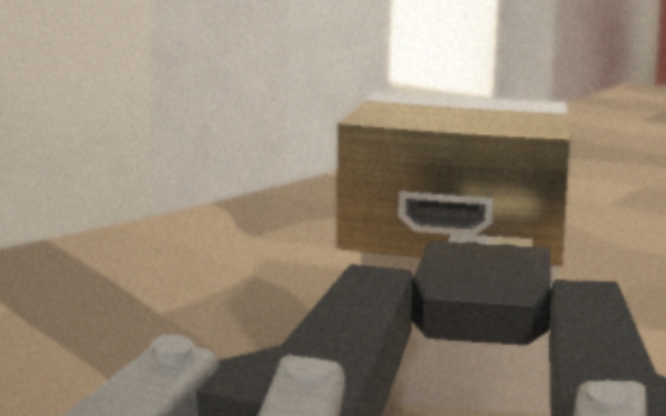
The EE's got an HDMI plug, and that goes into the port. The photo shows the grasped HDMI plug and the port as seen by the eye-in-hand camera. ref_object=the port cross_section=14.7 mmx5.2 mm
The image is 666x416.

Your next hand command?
Move the HDMI plug 9 mm left and 1 mm to the near side. Then guide it straight in.
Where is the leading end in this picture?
[490, 248]
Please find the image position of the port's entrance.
[444, 214]
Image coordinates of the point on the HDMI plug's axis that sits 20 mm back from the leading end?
[483, 292]
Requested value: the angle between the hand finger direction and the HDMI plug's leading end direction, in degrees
0
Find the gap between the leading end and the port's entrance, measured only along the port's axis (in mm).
8
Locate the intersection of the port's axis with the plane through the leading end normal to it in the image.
[439, 227]
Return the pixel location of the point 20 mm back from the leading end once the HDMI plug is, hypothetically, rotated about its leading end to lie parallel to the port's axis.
[483, 292]
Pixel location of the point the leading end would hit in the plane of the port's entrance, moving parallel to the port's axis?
[493, 233]
